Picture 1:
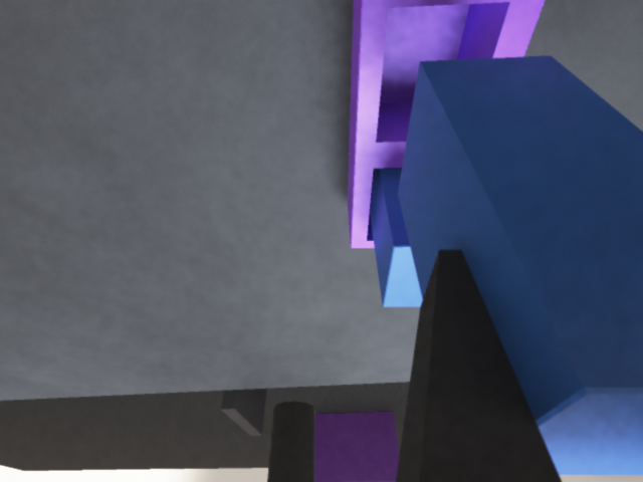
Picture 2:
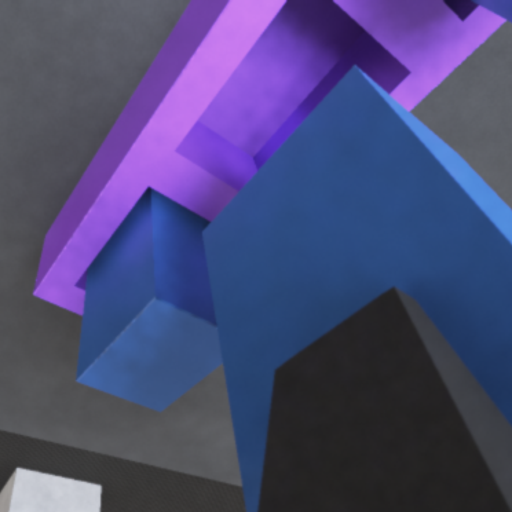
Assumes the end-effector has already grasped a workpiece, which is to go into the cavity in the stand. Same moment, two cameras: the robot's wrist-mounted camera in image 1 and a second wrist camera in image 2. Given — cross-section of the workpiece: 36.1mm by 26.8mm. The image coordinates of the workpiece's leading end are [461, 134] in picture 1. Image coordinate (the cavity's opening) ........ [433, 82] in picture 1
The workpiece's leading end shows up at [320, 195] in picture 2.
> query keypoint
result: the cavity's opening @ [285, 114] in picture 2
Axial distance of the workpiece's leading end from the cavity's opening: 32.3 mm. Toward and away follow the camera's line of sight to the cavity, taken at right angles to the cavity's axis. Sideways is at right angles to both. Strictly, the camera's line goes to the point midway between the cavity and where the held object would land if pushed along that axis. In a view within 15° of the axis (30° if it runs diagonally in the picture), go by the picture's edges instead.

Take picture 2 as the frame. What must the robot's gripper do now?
It's lined up and straight, so push it straight in.
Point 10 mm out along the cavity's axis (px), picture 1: [440, 97]
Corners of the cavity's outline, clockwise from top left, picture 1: [388, 8], [510, 1], [467, 139], [375, 142]
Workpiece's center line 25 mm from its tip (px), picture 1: [496, 201]
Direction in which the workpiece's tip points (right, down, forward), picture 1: [0.01, -0.73, 0.69]
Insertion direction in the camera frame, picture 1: [0.01, -0.73, 0.69]
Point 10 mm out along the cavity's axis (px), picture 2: [295, 134]
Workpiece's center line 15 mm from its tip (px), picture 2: [345, 246]
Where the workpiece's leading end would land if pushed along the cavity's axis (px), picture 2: [283, 118]
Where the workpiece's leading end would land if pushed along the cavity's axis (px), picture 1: [432, 79]
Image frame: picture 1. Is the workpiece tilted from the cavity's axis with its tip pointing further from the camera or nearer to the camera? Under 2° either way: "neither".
neither
